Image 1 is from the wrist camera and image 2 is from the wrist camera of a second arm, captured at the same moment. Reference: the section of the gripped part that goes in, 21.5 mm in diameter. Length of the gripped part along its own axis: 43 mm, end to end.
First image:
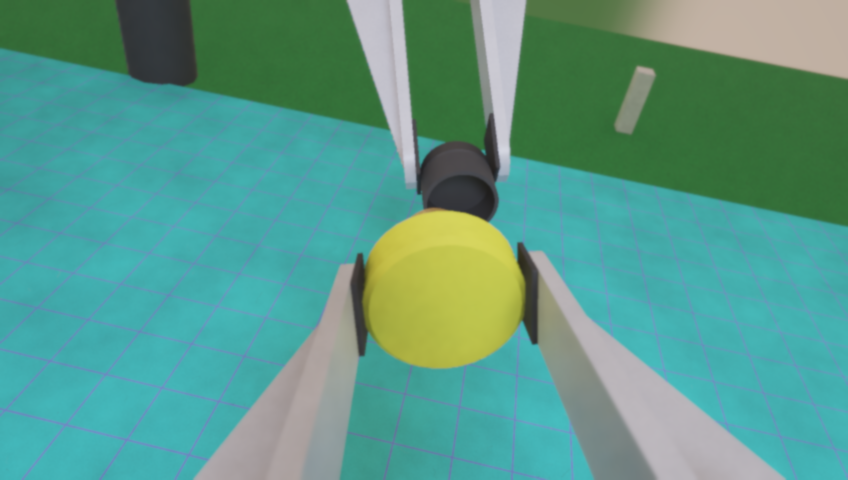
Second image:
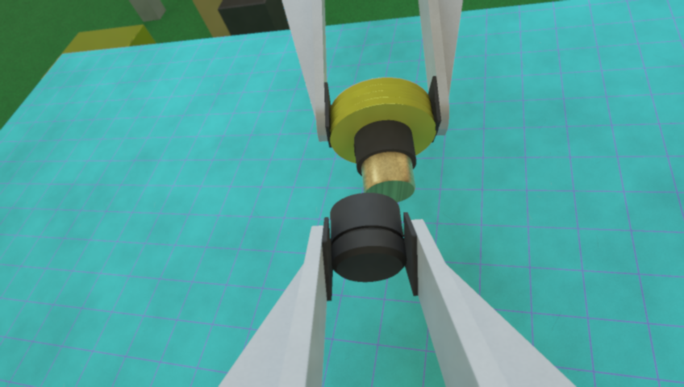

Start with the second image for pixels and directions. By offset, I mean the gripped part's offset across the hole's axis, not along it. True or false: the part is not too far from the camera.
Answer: False
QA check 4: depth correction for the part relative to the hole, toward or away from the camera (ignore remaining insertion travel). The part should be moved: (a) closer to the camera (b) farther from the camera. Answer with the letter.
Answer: a
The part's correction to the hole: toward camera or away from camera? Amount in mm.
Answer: Toward camera, 4.6 mm.
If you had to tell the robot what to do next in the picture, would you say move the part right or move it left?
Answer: I'd say move it left.
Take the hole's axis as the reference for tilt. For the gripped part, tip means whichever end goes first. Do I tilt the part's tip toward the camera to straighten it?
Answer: Yes.
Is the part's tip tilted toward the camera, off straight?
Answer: No.
